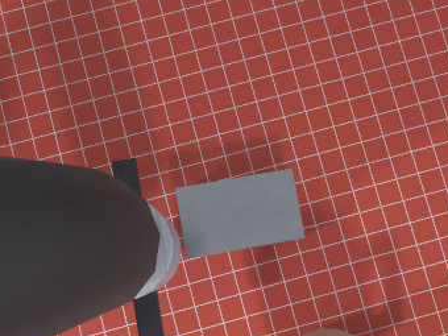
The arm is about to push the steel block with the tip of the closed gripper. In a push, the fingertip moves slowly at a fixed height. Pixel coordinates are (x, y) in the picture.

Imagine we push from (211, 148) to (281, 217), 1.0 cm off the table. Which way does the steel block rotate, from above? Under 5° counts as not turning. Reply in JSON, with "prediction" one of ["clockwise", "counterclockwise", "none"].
{"prediction": "clockwise"}
